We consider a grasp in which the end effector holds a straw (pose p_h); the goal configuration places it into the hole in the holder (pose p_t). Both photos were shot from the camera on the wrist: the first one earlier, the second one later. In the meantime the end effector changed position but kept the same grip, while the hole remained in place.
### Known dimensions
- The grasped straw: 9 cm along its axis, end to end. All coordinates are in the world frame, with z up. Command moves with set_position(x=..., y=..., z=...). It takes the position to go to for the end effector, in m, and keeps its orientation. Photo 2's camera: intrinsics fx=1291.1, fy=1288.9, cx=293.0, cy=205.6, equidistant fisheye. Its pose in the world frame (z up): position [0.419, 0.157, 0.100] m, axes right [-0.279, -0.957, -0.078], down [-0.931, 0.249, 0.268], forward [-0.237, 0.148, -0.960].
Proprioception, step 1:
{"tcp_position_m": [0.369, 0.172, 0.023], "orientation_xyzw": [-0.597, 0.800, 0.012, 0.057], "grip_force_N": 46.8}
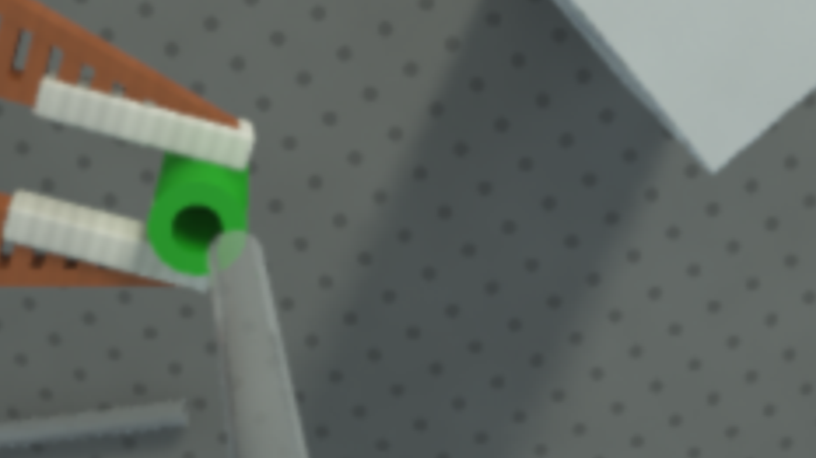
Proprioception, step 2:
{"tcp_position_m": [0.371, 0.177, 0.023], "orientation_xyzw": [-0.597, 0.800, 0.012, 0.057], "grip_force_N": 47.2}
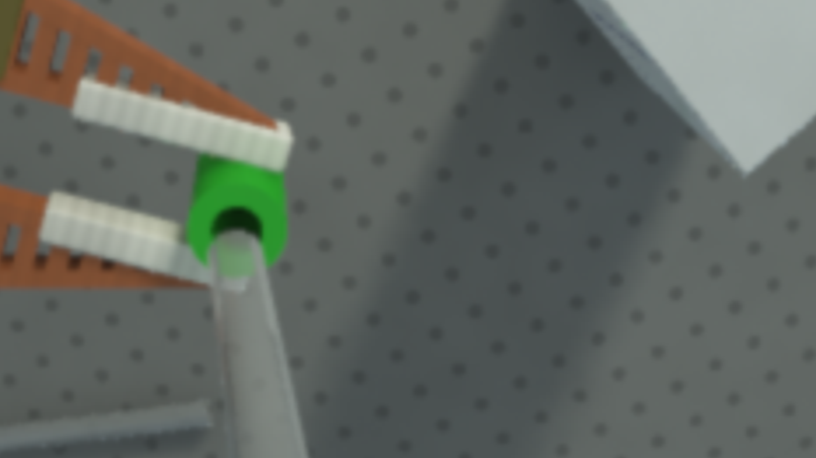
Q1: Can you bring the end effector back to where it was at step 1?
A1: set_position(x=0.369, y=0.172, z=0.023)
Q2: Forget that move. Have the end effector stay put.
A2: set_position(x=0.371, y=0.177, z=0.023)
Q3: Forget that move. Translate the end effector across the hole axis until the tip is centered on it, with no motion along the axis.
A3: set_position(x=0.366, y=0.179, z=0.023)
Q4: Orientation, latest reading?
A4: [-0.597, 0.800, 0.012, 0.057]
